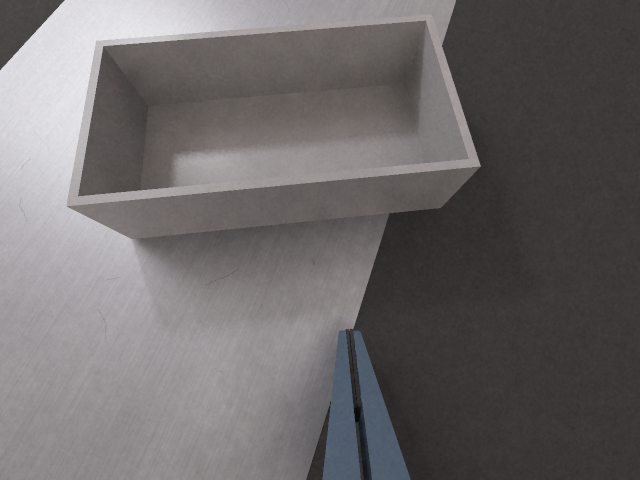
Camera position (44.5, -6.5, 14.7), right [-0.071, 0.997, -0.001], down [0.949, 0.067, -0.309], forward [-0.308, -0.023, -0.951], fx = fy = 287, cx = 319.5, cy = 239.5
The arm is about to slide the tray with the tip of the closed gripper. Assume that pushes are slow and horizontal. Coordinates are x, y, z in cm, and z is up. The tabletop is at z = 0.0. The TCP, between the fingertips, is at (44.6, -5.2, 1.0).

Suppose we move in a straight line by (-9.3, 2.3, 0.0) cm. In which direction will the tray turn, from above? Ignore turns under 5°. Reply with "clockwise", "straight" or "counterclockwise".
counterclockwise

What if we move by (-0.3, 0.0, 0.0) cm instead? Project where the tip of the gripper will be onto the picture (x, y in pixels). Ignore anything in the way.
(348, 329)
